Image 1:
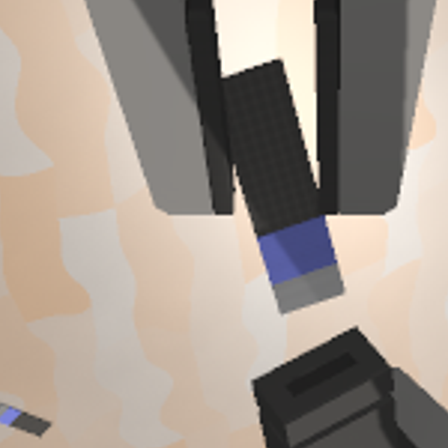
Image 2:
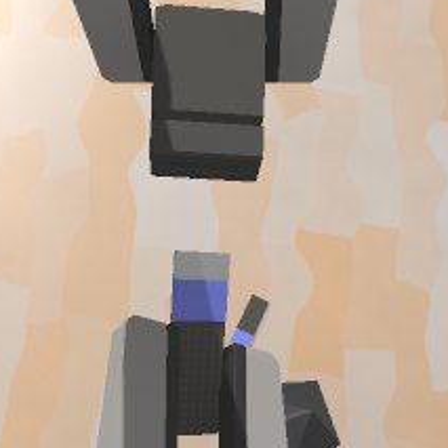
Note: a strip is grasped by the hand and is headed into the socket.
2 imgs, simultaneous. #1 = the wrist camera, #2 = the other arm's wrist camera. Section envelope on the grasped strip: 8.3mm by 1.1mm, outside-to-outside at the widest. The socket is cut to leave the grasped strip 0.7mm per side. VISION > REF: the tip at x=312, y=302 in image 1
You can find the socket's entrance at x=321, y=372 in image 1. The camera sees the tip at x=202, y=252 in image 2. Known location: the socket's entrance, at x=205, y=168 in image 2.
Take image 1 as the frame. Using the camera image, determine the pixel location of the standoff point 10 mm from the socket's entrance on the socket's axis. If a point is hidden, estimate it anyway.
x=313, y=318
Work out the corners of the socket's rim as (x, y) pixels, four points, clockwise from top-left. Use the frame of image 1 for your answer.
x=285, y=383, x=347, y=350, x=357, y=361, x=294, y=395
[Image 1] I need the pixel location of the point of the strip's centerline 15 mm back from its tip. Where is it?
x=277, y=183
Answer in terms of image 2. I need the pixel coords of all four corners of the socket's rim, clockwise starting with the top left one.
x=172, y=162, x=238, y=166, x=236, y=173, x=172, y=169
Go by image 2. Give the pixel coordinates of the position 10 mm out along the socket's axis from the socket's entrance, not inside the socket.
x=203, y=232
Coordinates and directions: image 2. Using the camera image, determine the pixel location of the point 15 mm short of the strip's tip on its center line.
x=196, y=353
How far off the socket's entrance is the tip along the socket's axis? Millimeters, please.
13.1 mm
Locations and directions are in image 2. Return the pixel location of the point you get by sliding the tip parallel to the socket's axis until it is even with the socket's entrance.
x=205, y=166
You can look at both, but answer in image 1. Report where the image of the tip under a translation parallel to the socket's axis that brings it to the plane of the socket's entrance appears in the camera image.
x=323, y=374
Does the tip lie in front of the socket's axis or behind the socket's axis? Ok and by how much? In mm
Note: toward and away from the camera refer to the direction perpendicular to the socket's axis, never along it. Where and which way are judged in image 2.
In front, 0.5 mm
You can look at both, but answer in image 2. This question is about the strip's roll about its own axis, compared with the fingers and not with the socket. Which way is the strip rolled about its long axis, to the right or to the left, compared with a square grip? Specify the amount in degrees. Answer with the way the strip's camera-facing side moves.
Left, 11.6°
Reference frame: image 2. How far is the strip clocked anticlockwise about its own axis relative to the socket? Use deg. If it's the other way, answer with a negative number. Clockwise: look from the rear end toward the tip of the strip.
-16.6
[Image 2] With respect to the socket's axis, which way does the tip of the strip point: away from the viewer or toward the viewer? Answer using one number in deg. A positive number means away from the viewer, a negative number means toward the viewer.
-20.2
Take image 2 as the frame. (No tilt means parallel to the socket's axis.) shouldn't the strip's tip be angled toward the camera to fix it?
no
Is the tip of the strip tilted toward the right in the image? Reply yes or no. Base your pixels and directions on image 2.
yes
